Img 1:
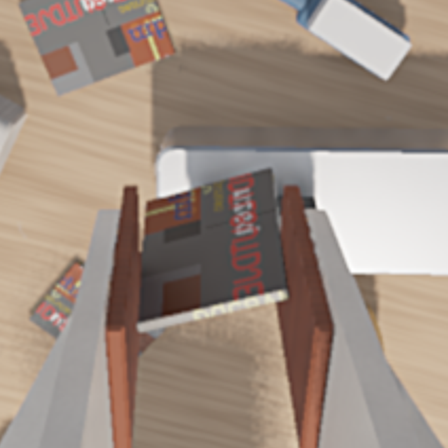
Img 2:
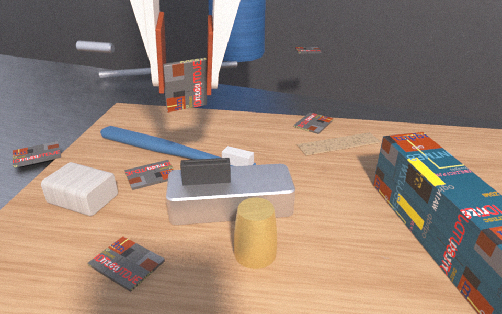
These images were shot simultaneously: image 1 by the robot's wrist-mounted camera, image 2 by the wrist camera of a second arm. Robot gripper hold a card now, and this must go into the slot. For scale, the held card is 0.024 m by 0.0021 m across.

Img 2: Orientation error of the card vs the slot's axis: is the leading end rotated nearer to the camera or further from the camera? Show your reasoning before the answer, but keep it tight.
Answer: If it were straight, the card would be seen about 66° from end-on
It's seen about 50° from end-on
Its rear end leans 66 - 50 = 16° nearer to the camera, so its leading end points further from the camera
Answer: further

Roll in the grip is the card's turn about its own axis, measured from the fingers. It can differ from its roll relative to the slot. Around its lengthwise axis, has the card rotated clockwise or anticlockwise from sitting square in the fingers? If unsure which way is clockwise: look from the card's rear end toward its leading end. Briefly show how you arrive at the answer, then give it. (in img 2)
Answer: Across its leading end, its midline runs from [167, 111] to [206, 103]
Square in the fingers, that would run from [166, 107] to [207, 108]
So it's rolled about 19° anticlockwise
Answer: anticlockwise

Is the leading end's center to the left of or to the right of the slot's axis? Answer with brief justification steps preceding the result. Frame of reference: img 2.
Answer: Leading end at [187, 107], slot at [205, 161]
Gap along the axis ≈ 26.3 mm
Pushed straight in, it lands at [190, 146]
Its miss has a component of 13.6 px to the left
Scale that way ≈ 1.66 px/mm
Offset = 13.6 / 1.66 = 8.2 mm
Answer: left

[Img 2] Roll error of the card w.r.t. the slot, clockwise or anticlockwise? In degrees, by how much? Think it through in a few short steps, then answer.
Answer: Across its leading end, its midline runs from [167, 111] to [206, 103]
Matched to the slot, that would run from [166, 107] to [207, 107]
So it's rolled about 18° anticlockwise
Answer: 18 degrees anticlockwise

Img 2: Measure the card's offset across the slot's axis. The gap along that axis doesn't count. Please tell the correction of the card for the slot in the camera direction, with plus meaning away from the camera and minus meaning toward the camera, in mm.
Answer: -19.7 mm
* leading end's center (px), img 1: [209, 187]
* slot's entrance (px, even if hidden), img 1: [254, 231]
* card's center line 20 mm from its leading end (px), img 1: [210, 259]
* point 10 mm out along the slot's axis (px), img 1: [254, 249]
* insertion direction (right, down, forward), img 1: [0.08, -0.41, 0.91]
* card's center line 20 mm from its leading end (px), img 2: [186, 80]
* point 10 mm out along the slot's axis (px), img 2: [204, 146]
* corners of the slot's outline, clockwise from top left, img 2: [184, 161], [225, 159], [226, 161], [184, 163]
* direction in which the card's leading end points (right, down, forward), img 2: [-0.10, 0.67, 0.74]
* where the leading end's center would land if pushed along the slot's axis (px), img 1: [214, 147]
